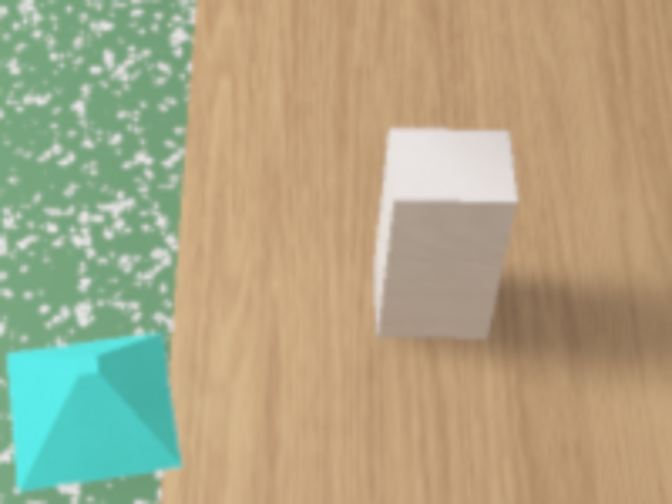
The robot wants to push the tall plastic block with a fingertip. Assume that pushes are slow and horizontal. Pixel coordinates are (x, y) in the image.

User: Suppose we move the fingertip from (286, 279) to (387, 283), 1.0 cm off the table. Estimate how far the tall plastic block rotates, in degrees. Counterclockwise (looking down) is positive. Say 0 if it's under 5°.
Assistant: 0
